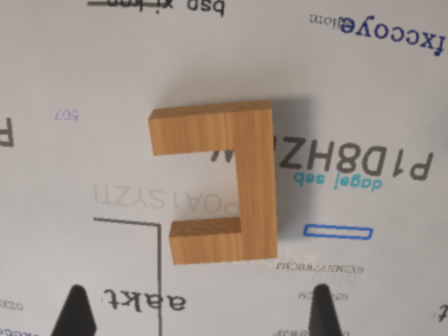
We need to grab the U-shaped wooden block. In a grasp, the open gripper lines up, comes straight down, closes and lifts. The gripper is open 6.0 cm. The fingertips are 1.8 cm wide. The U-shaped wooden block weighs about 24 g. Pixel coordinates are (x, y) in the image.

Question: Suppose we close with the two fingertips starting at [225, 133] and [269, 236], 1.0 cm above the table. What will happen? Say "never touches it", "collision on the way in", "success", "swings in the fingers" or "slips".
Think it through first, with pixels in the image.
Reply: Way in: a finger hits the U-shaped wooden block at [207, 136].
Answer: collision on the way in
